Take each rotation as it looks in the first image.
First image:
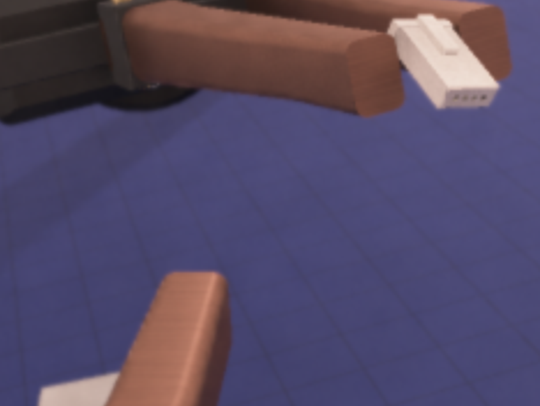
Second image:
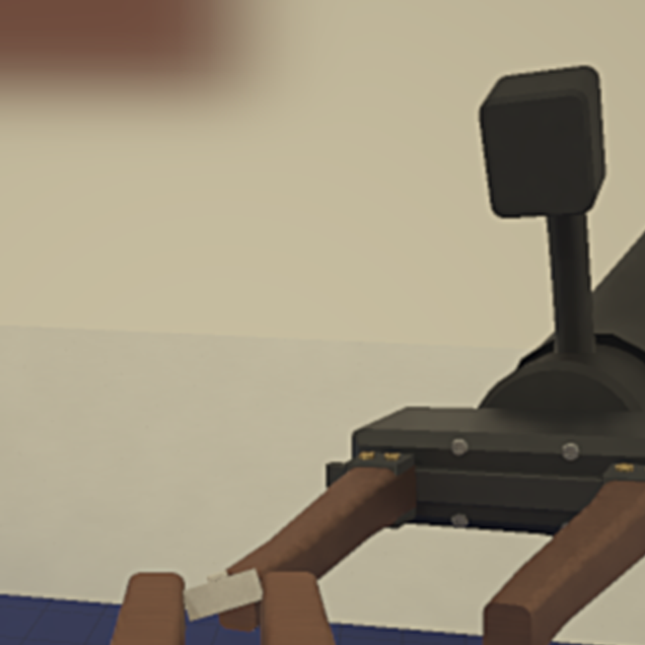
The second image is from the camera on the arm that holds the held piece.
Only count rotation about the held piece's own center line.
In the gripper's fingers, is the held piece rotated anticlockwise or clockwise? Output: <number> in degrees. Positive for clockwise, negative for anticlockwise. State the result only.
+17
